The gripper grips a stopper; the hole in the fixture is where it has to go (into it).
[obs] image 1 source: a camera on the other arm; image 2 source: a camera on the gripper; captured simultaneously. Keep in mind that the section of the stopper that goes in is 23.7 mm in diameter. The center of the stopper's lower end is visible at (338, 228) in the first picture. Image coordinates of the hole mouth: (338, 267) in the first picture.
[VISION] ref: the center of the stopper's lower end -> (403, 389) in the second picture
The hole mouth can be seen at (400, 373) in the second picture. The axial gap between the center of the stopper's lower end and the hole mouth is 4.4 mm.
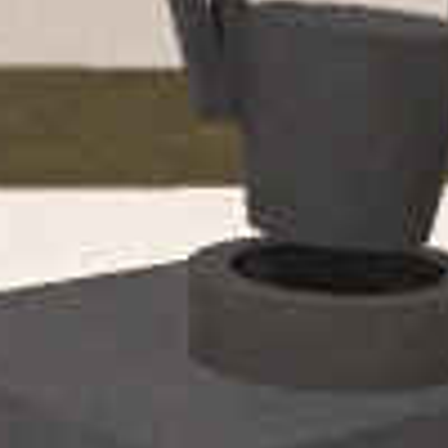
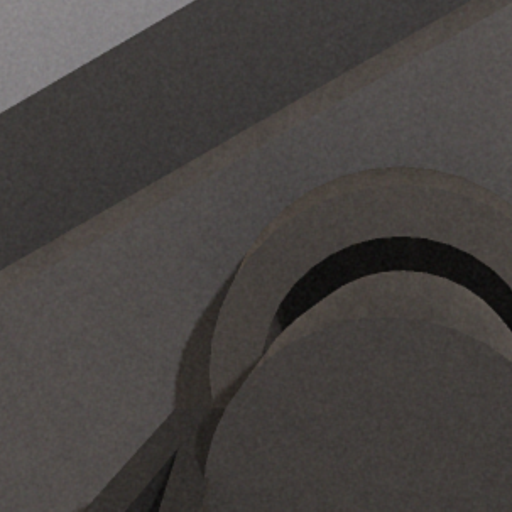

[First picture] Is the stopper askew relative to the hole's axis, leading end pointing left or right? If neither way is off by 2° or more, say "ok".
Left
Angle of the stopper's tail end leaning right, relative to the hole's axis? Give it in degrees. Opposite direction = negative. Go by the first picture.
3
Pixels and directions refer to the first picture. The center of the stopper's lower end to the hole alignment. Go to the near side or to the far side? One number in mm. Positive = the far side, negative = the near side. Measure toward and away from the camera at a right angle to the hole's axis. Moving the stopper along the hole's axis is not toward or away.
0.1
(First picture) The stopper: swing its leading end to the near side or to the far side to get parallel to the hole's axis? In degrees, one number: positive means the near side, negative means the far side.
-1
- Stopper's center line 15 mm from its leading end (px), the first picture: (352, 92)
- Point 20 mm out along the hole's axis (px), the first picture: (348, 86)
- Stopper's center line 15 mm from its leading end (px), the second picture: (395, 456)
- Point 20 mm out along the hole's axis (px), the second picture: (402, 459)
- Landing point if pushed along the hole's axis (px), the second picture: (403, 373)
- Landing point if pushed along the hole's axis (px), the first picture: (336, 267)
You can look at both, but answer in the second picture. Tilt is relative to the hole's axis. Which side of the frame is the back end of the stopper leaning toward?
Left
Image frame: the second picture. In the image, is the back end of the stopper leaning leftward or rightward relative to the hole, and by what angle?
Leftward, 3°
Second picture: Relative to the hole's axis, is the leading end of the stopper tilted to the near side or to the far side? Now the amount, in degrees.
0°
